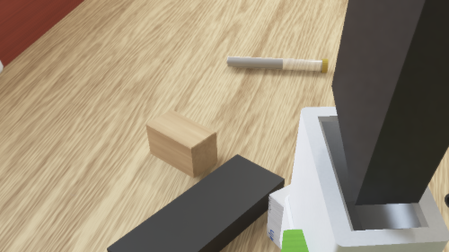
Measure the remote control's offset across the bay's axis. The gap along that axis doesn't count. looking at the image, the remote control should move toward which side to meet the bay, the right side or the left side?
the right side
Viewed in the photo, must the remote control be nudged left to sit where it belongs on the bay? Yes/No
No
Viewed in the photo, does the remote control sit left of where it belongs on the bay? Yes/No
Yes
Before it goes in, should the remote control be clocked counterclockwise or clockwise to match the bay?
counterclockwise
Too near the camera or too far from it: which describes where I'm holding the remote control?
Too far from it.
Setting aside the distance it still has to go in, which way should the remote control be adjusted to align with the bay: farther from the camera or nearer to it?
Nearer
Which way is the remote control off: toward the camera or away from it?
Away from the camera, 3 mm.
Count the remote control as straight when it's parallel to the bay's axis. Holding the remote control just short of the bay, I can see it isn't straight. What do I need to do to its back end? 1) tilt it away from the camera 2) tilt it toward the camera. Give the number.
1
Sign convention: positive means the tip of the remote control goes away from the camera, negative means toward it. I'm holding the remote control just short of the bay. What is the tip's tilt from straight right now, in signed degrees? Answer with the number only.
8
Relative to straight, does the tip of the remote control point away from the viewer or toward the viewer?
away
